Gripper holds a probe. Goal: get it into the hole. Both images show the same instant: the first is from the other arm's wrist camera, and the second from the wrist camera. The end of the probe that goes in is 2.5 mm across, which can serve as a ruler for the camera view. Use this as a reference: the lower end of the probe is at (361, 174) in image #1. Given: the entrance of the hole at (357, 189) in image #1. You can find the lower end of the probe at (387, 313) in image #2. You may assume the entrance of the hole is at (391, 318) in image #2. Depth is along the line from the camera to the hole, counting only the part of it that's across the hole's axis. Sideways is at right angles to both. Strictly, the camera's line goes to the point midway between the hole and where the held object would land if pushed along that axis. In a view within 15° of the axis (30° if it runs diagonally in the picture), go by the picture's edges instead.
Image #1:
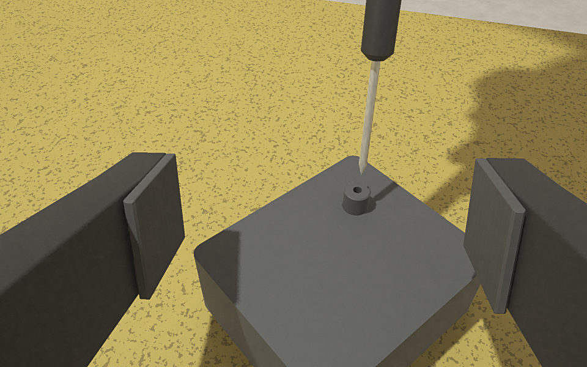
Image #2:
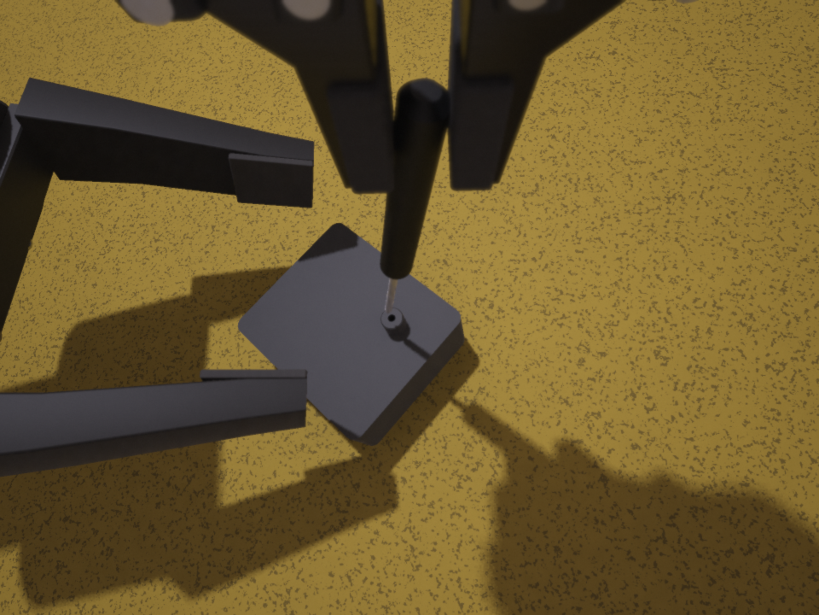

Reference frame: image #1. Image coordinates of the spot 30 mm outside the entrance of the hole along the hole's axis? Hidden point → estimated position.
(368, 111)

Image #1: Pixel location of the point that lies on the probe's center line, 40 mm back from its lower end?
(378, 40)

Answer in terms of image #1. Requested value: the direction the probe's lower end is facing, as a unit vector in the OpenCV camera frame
[-0.04, 0.87, 0.50]

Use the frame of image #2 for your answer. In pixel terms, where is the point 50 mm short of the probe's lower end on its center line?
(400, 240)

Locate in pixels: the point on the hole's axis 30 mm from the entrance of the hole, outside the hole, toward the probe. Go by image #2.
(371, 284)

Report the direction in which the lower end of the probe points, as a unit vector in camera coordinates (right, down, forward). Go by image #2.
[-0.10, 0.36, 0.93]

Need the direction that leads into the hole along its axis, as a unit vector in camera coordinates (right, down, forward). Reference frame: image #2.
[0.16, 0.36, 0.92]

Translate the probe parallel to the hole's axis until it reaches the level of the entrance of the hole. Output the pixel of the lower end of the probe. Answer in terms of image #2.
(391, 319)

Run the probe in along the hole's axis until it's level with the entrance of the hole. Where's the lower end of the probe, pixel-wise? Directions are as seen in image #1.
(359, 190)

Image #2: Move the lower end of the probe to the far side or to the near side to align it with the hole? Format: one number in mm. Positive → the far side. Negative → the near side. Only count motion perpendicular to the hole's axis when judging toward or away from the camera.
+1

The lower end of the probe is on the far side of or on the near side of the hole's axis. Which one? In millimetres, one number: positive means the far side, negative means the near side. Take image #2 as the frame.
-1

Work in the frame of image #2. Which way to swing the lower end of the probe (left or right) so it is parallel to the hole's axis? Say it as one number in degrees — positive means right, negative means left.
+13
